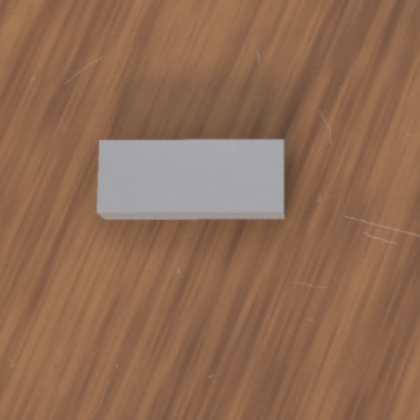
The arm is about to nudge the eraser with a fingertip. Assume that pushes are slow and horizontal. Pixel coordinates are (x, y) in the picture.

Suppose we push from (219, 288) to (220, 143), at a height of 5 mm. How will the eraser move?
It slides, and turns counterclockwise by about 50° (seen from above).
